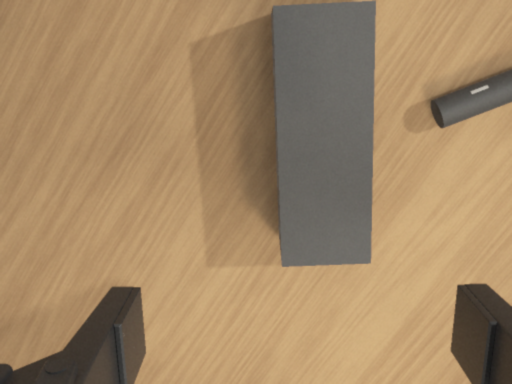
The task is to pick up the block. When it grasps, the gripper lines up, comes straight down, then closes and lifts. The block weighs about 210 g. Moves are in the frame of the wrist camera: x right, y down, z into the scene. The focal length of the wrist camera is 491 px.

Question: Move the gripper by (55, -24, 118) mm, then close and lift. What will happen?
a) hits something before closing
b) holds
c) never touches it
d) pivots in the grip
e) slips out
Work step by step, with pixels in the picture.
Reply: Open fingertips: (296, 218) and (468, 216)
Their height above the table: 18 mm
Way in: a finger hits the block at (296, 254).
Answer: a
